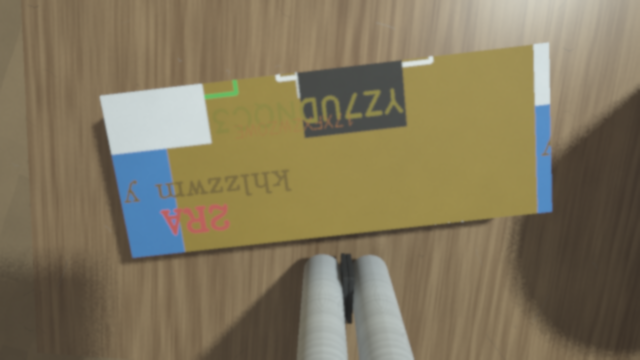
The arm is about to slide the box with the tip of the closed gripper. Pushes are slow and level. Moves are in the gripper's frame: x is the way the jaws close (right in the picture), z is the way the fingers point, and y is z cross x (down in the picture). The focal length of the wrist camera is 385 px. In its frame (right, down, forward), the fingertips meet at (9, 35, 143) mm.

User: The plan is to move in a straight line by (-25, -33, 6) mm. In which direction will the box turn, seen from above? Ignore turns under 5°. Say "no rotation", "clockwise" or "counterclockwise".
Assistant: clockwise
